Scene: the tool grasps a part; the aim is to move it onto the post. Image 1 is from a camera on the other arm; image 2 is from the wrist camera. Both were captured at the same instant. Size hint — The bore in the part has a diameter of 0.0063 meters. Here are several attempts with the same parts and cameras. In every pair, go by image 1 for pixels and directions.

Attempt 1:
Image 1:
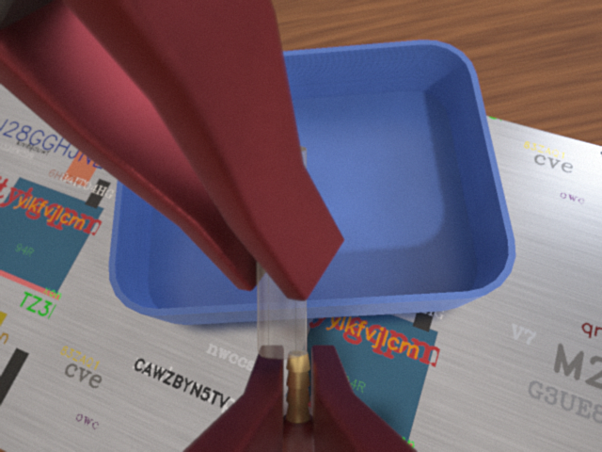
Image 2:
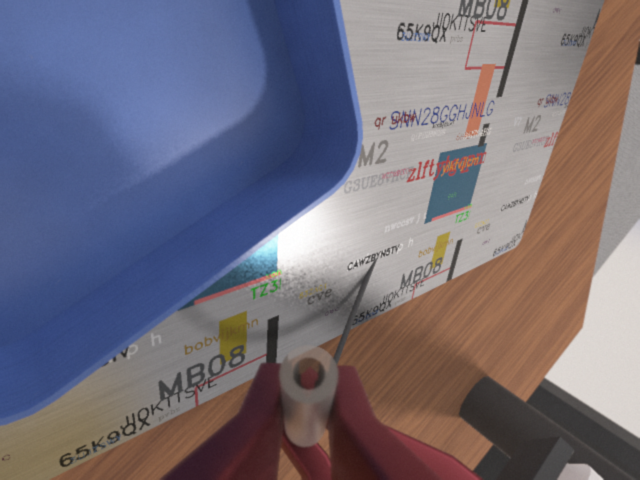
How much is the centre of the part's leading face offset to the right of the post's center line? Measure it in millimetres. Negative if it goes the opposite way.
-3.7
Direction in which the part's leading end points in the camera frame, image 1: [0.00, 1.00, 0.01]

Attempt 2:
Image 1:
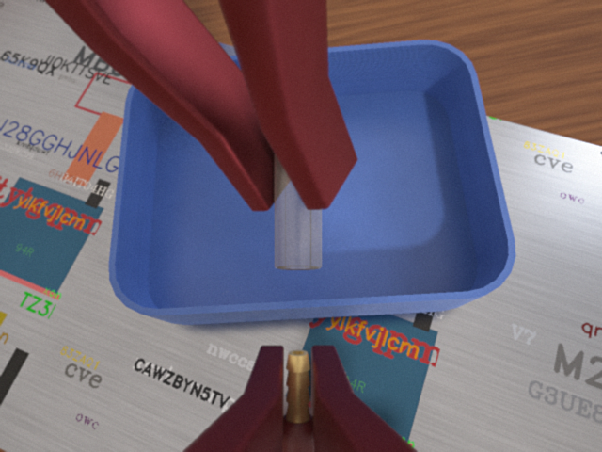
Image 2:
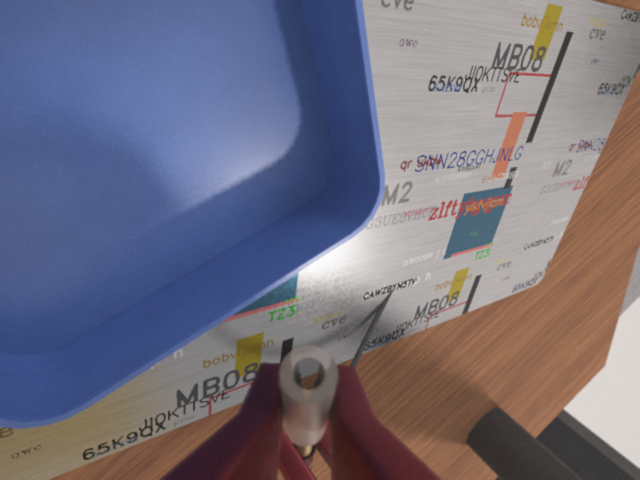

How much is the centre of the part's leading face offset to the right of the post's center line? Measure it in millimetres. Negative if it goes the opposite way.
0.0
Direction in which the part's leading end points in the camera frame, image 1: [0.00, 1.00, 0.01]
